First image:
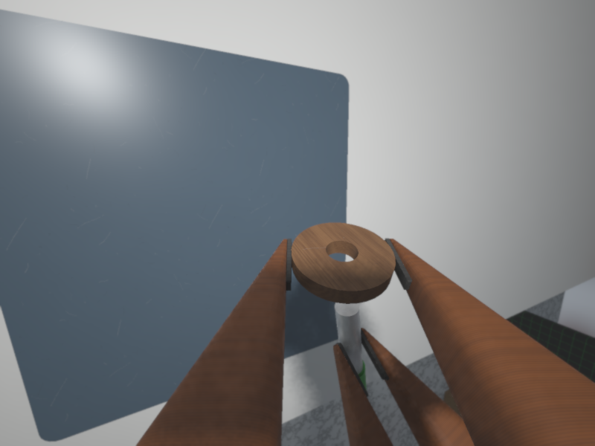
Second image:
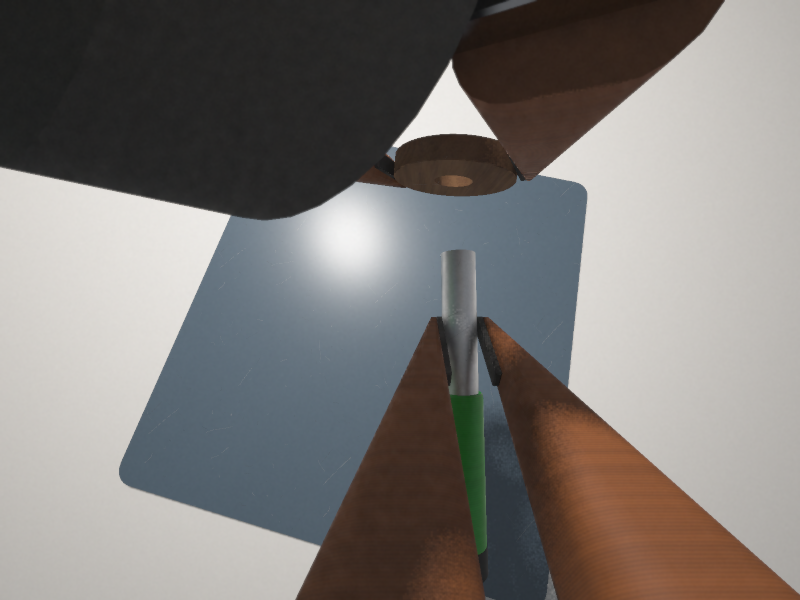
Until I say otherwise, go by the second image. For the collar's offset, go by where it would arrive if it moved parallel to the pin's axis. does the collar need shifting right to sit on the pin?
yes
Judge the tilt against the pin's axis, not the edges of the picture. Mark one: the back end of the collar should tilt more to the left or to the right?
left
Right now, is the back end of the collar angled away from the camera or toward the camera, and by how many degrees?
Toward the camera, 9.8 degrees
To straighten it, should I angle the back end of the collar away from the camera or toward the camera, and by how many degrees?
Away from the camera, 9.8 degrees
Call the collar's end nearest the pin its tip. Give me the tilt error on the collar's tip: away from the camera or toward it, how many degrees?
Away from the camera, 9.8°
